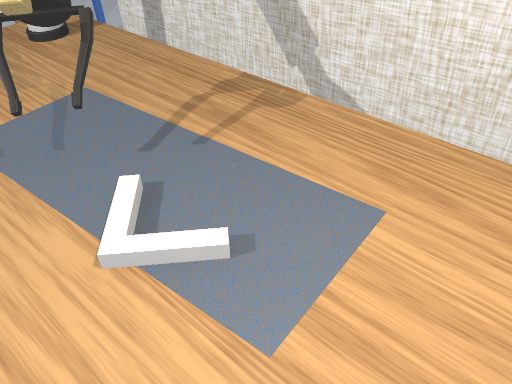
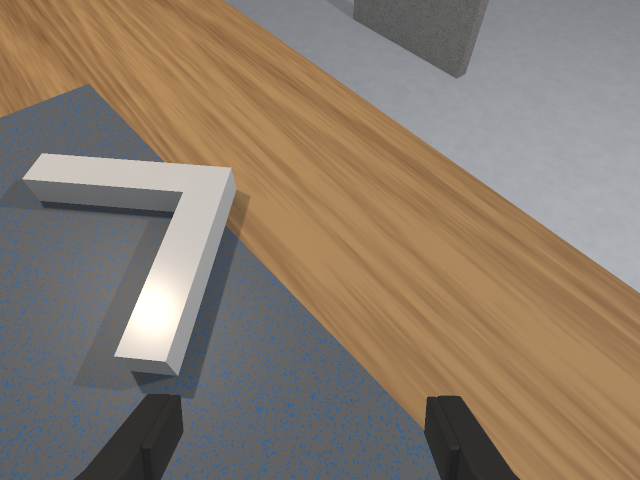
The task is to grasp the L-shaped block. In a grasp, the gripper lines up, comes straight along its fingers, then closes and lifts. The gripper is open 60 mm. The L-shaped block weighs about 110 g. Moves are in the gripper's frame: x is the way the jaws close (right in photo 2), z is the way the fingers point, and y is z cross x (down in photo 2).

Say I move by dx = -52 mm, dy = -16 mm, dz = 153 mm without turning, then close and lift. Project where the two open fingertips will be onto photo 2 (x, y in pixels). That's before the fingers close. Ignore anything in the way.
(179, 225) and (277, 226)

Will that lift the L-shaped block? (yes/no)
no
